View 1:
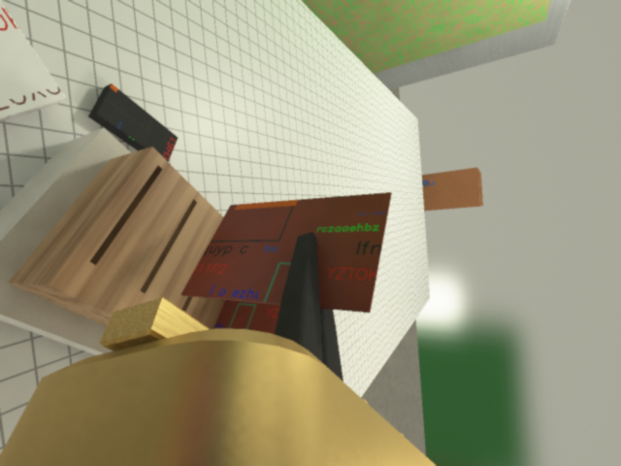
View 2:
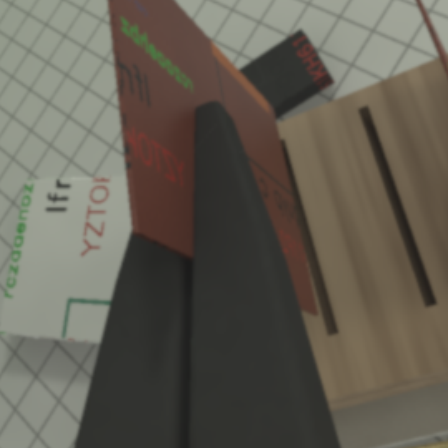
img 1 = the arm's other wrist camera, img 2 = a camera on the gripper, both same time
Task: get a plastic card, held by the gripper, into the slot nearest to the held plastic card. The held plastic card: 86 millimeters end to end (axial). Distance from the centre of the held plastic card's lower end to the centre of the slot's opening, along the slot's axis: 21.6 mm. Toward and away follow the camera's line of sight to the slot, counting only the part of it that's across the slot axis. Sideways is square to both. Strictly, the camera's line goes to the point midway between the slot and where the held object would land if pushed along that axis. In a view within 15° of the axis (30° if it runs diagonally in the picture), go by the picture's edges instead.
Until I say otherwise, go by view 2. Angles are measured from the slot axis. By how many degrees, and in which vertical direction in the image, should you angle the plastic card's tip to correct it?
3° up
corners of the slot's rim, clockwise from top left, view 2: (275, 142), (284, 138), (338, 333), (327, 336)
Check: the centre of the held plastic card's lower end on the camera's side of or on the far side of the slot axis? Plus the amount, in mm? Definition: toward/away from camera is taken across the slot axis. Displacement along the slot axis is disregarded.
camera's side, 3.2 mm
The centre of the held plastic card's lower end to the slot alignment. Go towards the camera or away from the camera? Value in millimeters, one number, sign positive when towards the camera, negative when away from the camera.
-3.2
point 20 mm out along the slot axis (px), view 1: (198, 240)
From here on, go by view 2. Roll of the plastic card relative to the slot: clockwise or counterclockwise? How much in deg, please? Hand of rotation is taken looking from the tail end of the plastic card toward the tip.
clockwise, 3°
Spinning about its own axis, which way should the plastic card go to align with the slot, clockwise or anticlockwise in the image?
It should go anticlockwise.
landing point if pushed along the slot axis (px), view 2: (321, 223)
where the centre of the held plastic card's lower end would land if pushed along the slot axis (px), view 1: (178, 247)
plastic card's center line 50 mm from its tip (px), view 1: (297, 245)
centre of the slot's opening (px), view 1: (171, 242)
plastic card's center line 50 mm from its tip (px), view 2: (212, 139)
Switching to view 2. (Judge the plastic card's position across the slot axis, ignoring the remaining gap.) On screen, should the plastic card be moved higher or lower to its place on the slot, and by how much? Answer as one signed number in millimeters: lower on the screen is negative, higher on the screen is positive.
-4.1 mm
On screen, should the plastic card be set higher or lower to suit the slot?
lower
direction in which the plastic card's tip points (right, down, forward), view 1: [-0.89, 0.02, 0.46]
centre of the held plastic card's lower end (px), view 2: (293, 205)
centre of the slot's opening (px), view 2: (304, 231)
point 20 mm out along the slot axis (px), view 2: (277, 215)
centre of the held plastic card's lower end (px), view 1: (208, 246)
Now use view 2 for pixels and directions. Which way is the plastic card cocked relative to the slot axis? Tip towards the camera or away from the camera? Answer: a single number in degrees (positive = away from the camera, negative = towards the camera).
2
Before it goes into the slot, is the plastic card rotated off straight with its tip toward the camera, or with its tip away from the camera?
It's rotated with its tip away from the camera.
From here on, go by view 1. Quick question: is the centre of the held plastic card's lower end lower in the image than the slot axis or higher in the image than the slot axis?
lower
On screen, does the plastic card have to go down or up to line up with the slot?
Up
